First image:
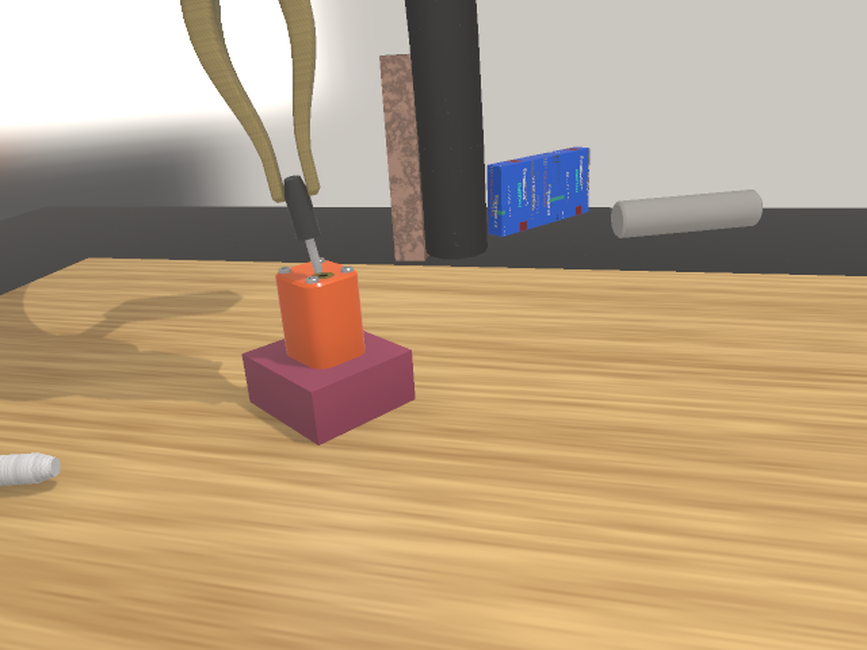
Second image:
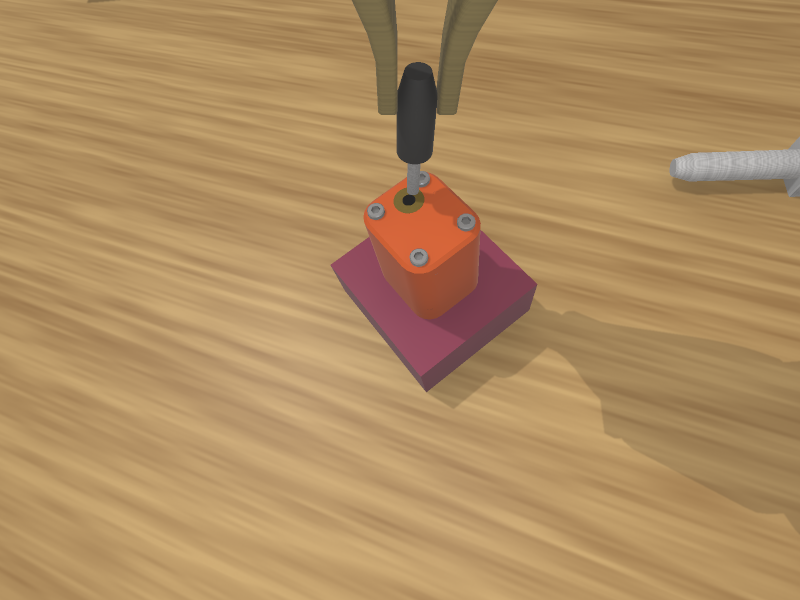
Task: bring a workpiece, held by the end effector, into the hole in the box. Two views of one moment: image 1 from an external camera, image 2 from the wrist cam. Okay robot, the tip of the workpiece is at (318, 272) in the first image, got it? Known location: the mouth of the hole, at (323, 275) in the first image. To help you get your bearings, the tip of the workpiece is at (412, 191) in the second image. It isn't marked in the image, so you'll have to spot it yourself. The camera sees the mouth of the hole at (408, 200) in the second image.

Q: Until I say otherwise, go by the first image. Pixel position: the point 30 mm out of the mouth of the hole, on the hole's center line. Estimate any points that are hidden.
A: (315, 211)
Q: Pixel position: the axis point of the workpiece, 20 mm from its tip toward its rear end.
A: (307, 231)
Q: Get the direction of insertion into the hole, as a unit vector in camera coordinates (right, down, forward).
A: [0.06, 0.92, 0.38]
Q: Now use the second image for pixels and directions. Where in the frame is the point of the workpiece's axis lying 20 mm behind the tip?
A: (414, 145)
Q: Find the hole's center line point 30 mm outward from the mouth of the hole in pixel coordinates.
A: (396, 136)
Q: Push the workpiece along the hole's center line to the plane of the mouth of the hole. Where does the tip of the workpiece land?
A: (413, 195)
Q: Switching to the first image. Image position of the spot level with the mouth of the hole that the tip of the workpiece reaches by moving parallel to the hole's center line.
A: (319, 277)
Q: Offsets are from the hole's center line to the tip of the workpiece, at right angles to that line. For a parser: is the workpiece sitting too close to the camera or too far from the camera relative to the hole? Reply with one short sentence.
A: It is too close to the camera.
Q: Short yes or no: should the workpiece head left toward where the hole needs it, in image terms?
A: No
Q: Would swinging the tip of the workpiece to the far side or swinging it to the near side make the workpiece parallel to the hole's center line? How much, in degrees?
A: near side, 4 deg
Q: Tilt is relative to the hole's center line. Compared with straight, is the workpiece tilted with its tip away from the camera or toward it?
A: It's tilted with its tip away from the camera.
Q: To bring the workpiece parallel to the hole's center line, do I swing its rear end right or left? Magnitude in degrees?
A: right, 8 deg
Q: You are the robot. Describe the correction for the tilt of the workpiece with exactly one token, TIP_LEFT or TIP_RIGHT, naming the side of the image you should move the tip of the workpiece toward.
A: TIP_LEFT
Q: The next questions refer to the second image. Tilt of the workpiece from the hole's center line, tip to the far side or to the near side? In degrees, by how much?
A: near side, 4 deg
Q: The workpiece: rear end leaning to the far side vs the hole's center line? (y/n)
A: yes
